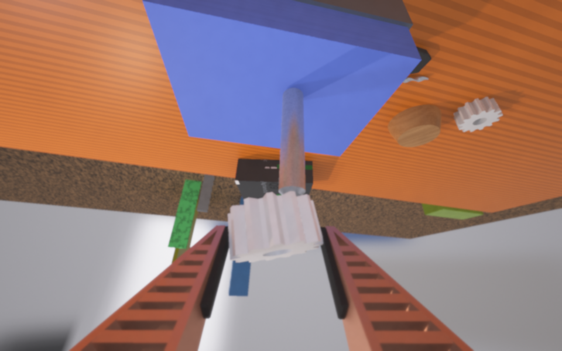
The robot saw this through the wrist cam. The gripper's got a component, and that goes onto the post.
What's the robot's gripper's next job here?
Tilt the component's rear end 12 degrees to the left and 2 degrees away from the viewer, pivoting on its leading end. Move the component 7.6 mm to the right and 3.7 mm toward the viewer. Then push it straight on.

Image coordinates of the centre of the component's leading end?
[271, 209]

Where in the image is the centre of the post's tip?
[291, 195]

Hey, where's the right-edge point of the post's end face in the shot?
[300, 196]

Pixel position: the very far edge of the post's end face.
[291, 198]

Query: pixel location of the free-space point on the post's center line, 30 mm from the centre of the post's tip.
[290, 286]

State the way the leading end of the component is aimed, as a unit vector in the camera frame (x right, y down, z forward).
[-0.16, -0.86, 0.48]

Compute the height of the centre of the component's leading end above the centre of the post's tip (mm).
4.5 mm

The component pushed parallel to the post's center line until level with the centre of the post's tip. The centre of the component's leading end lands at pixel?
[271, 198]

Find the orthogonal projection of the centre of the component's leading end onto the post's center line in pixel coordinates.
[291, 207]

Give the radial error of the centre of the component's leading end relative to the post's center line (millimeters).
8.5 mm
